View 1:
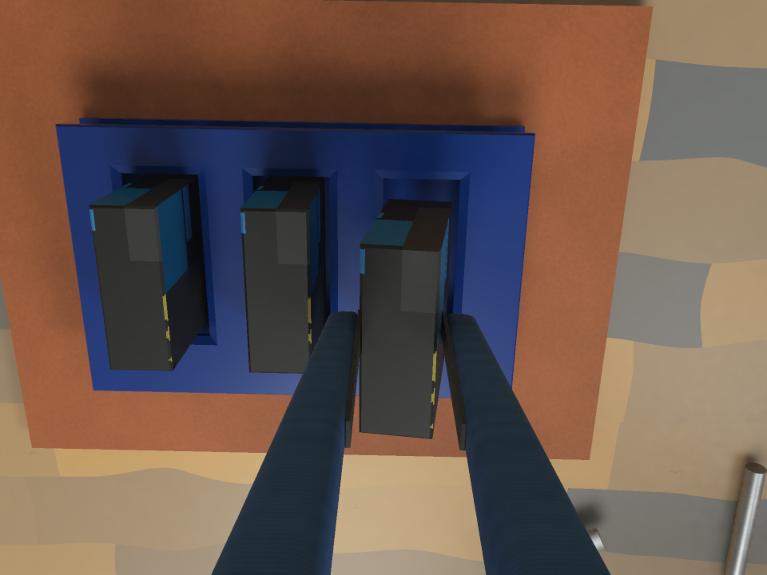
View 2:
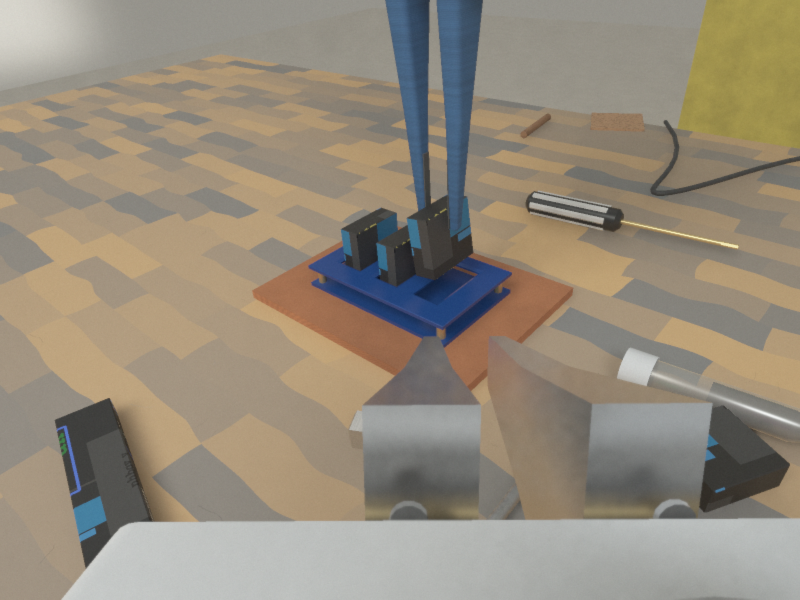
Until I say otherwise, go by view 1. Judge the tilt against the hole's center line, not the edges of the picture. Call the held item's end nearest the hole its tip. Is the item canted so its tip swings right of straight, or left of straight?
Right
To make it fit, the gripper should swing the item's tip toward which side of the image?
Left
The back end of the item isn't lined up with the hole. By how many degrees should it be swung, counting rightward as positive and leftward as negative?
+8°
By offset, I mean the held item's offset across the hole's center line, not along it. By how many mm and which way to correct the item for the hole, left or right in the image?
1 mm right
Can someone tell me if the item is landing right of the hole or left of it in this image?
It's landing left of it.
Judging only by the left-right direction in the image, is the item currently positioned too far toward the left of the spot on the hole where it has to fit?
Yes
